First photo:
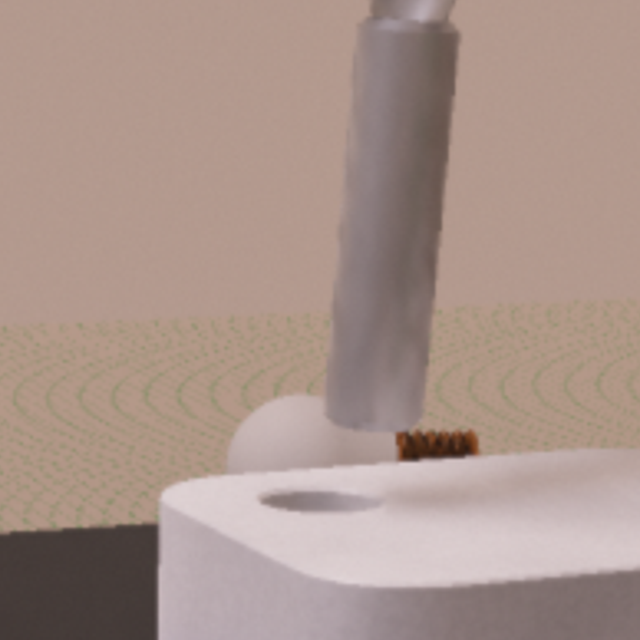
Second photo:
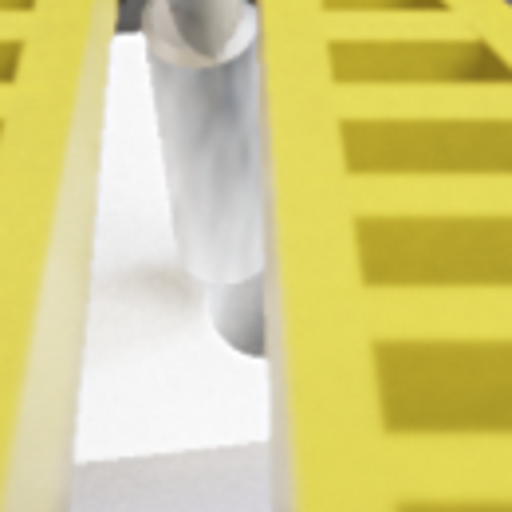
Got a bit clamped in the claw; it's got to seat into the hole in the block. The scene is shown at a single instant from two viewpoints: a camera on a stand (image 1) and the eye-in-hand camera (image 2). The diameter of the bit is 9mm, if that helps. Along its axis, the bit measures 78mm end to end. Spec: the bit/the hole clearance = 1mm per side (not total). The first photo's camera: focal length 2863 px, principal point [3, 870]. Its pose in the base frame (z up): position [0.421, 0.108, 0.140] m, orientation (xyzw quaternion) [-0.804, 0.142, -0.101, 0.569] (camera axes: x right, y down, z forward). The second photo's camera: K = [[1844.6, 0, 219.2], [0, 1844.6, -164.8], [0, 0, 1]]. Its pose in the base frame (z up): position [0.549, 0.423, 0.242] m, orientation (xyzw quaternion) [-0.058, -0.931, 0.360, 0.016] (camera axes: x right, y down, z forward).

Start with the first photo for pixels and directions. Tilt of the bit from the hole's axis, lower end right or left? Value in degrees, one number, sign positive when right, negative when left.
-3
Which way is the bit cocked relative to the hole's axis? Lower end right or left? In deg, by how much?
left, 3°
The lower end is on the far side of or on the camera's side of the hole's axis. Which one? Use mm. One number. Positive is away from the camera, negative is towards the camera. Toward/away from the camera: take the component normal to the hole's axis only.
-1
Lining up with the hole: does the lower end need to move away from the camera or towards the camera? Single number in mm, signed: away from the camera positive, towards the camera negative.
+1
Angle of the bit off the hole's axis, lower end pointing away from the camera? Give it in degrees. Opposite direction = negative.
-1
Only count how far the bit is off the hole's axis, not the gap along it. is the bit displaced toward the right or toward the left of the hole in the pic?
toward the right
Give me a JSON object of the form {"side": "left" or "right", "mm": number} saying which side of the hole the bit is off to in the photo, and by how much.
{"side": "right", "mm": 4}
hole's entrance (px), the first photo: [320, 499]
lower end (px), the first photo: [371, 425]
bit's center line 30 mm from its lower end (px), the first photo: [403, 80]
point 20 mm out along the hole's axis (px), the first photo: [329, 277]
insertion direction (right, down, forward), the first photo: [0.00, 0.94, 0.33]
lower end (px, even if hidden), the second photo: [225, 245]
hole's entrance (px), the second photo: [267, 302]
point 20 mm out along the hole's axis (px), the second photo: [268, 188]
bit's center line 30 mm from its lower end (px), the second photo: [202, 52]
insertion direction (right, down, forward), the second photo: [0.01, 0.67, 0.74]
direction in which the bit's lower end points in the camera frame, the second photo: [0.06, 0.67, 0.74]
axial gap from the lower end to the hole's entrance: 7 mm
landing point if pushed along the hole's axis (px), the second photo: [225, 283]
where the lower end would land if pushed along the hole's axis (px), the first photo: [368, 502]
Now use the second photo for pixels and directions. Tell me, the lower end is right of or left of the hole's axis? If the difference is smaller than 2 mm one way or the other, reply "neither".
left
